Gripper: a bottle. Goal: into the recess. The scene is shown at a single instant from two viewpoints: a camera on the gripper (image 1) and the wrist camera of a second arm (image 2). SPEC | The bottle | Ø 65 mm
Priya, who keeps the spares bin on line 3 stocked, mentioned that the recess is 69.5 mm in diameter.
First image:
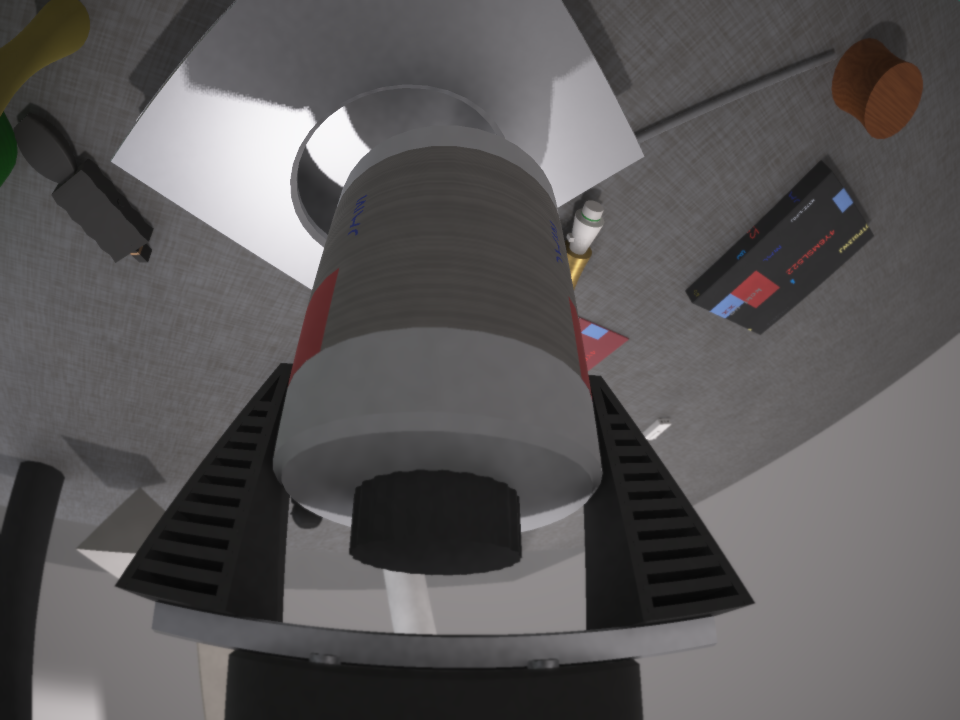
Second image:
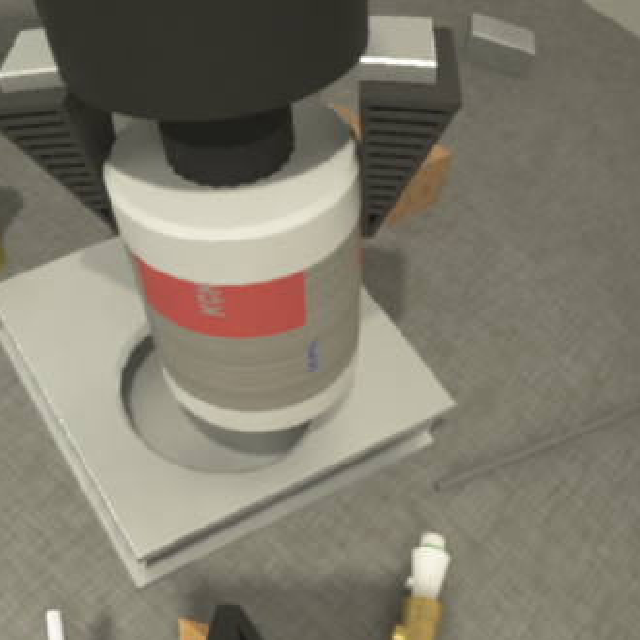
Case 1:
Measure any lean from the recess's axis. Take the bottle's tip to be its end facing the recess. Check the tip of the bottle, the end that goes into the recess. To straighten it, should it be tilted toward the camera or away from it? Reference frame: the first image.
Toward the camera
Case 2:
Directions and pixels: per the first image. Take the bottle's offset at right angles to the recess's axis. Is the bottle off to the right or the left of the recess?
It's off to the right.
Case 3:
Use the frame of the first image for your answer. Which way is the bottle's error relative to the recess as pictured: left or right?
Right
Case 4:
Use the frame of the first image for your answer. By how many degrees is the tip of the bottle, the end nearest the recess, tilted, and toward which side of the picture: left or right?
11° to the right
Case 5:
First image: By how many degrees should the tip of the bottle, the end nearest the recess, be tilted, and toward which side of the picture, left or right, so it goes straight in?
11° to the left
